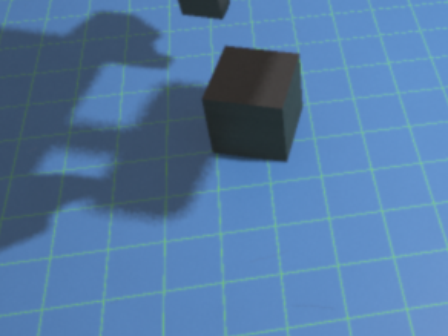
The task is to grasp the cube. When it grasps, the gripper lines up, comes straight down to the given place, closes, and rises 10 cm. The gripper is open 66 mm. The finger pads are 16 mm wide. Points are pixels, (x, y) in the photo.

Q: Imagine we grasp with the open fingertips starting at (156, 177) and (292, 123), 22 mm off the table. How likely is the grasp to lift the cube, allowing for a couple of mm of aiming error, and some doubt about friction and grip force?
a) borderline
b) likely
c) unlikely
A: c
